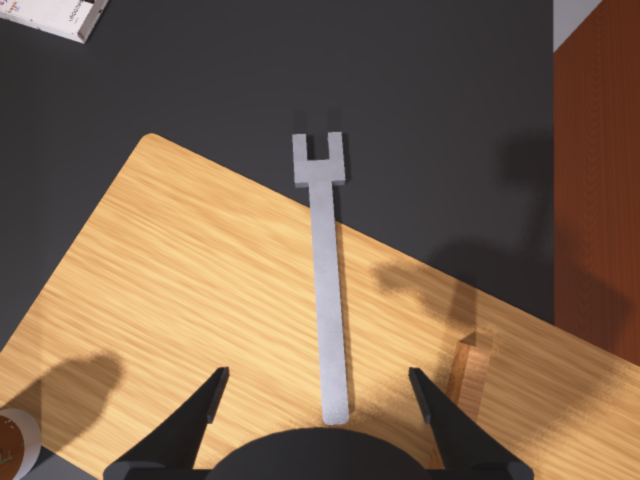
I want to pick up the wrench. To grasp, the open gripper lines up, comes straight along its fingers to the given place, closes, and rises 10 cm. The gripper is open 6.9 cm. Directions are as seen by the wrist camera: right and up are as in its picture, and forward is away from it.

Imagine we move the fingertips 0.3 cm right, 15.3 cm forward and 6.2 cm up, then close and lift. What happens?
It's held firmly, and lifts cleanly.

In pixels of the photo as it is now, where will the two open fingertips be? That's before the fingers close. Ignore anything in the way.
(282, 226) and (363, 227)
